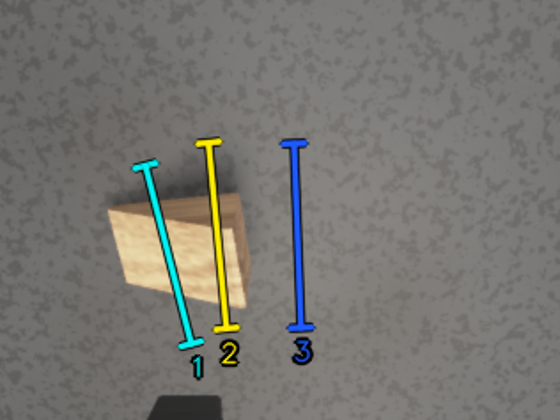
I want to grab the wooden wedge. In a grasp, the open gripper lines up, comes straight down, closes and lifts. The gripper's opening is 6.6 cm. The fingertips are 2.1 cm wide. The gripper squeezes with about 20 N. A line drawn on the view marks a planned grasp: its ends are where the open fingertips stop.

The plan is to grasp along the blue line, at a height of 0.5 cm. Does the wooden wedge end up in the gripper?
No.
